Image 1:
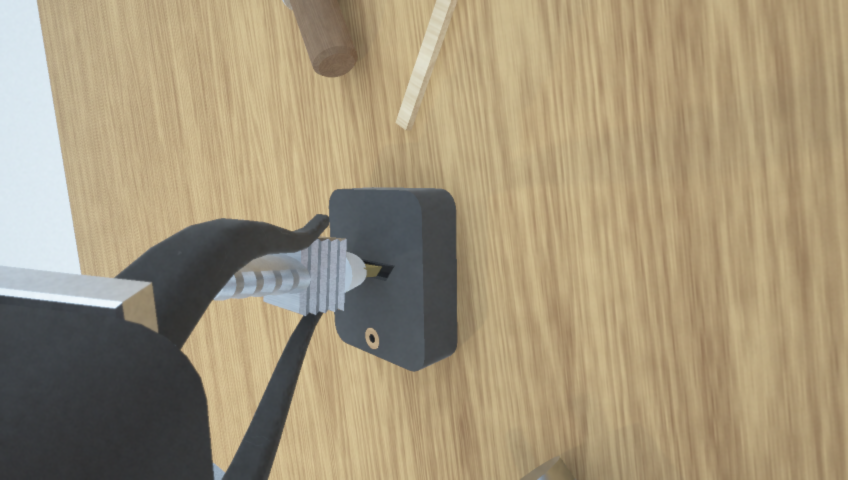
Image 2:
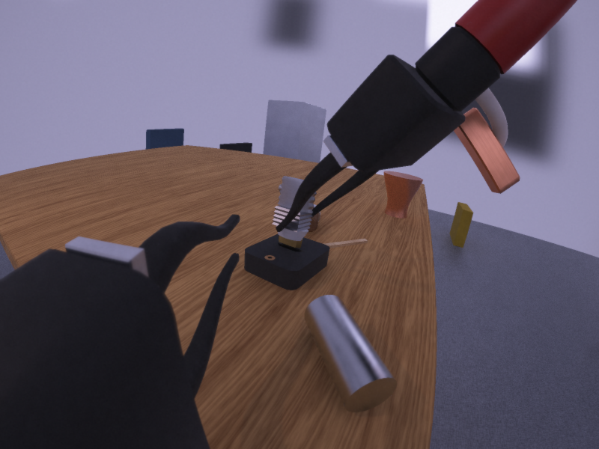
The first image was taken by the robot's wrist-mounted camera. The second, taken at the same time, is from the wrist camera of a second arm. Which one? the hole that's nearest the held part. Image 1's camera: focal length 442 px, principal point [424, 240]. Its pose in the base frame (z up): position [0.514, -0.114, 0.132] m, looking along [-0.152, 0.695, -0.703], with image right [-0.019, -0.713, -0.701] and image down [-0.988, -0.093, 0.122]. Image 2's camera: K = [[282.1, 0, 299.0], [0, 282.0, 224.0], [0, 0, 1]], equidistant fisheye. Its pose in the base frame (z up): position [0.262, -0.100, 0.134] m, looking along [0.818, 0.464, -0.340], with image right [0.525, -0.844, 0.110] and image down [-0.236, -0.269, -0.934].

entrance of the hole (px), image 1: [369, 268]
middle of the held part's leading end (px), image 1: [362, 268]
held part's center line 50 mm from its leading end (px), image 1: [243, 275]
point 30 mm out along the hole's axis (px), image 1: [305, 282]
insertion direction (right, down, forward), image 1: [0.70, -0.12, 0.70]
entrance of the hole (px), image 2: [288, 247]
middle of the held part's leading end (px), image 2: [288, 244]
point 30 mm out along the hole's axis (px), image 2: [292, 218]
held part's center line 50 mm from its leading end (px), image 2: [297, 194]
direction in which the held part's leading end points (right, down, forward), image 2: [-0.18, 0.95, 0.24]
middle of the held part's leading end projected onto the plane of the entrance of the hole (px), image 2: [287, 246]
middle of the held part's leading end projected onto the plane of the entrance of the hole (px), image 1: [367, 267]

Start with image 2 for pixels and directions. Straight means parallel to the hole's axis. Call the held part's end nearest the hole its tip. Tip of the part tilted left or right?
Left

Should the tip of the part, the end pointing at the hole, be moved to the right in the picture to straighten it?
Yes

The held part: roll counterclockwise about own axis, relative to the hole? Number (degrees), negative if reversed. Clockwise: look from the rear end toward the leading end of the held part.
1.8

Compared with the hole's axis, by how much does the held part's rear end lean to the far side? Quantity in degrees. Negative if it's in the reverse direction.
5.9

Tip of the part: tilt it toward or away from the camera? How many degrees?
Away, 5.9°

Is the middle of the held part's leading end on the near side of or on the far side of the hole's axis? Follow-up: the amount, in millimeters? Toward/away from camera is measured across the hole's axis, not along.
far side, 1.1 mm

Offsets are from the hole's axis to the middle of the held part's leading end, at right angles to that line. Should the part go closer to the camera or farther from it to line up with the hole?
Closer
